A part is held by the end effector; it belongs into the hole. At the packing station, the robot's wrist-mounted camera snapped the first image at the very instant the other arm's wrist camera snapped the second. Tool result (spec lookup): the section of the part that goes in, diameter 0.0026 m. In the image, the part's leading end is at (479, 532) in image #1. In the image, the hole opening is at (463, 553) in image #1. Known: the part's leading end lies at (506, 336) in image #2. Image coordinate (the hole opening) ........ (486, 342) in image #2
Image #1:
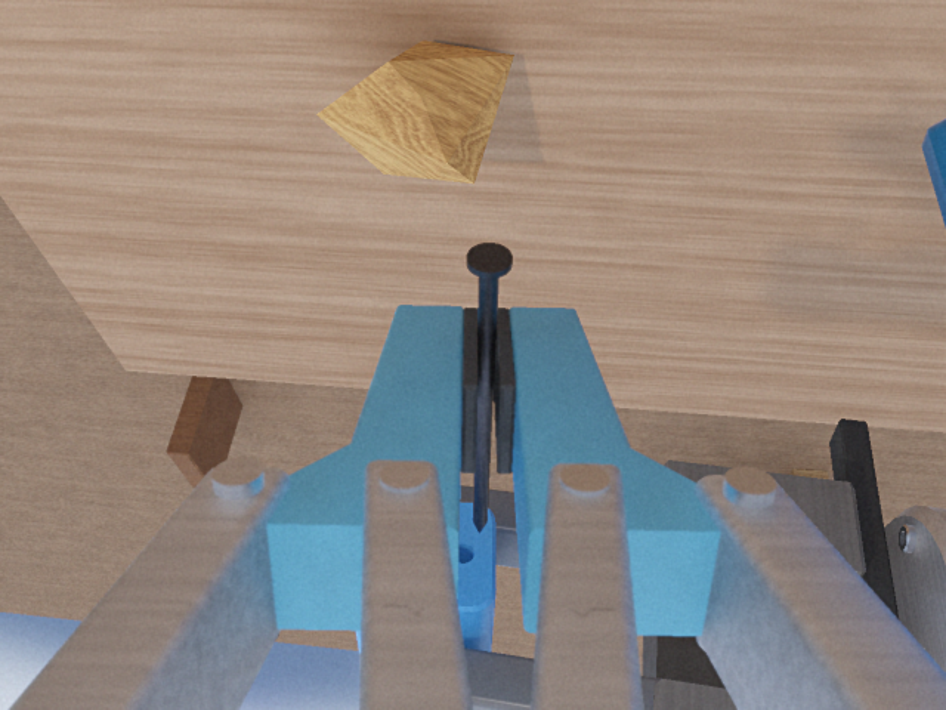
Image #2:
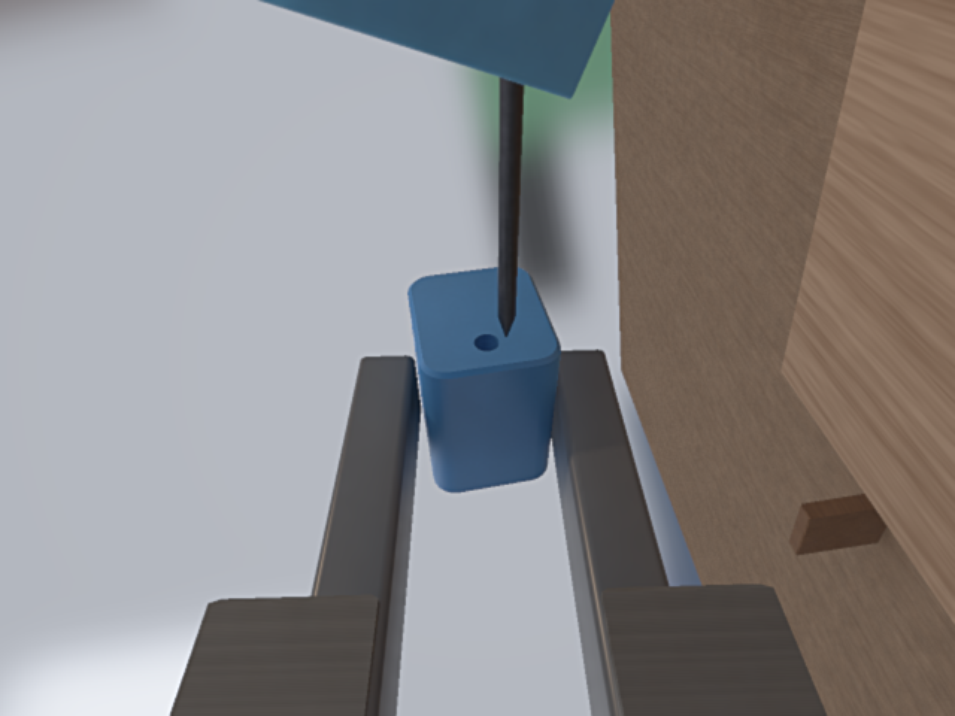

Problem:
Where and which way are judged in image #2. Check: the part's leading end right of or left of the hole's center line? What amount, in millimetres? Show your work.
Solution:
Tip at (506, 336), hole at (486, 342)
Gap along the axis ≈ 3.3 mm
Pushed straight in, it lands at (505, 352)
Its miss has a component of 19.3 px right
Scale that way ≈ 6.58 px/mm
Offset = 19.3 / 6.58 = 2.9 mm
Final answer: Right, 2.9 mm

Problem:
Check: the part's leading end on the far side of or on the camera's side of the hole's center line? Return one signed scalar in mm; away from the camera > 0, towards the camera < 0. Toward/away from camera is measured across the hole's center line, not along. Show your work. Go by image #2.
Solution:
Image #2: tip at (506, 336), hole at (486, 342)
Image #1: tip at (479, 532), hole at (463, 553)
Let g be the gap along the axis, d the offset away from image #2's camera, and s the offset to the right in image #2
s ≈ 2.9 mm
In image #2 it looks 0.8 mm out along the axis: 0.73 g + 0.68 d - 0.02 s = 0.8
In image #1 it looks 2.8 mm across the axis (right is positive): -0.98 d + 0.21 s = 2.8
Solving: g = 3.3 mm, d = -2.2 mm
Final answer: -2.2
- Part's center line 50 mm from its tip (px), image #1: (486, 336)
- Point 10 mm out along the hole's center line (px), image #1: (463, 523)
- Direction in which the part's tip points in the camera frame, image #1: [-0.01, 0.68, 0.73]
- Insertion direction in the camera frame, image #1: [-0.02, 0.68, 0.74]
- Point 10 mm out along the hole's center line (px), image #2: (486, 290)
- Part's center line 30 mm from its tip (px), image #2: (510, 132)
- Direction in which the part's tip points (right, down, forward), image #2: [0.02, 0.72, 0.70]
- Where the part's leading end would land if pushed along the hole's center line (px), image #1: (479, 541)
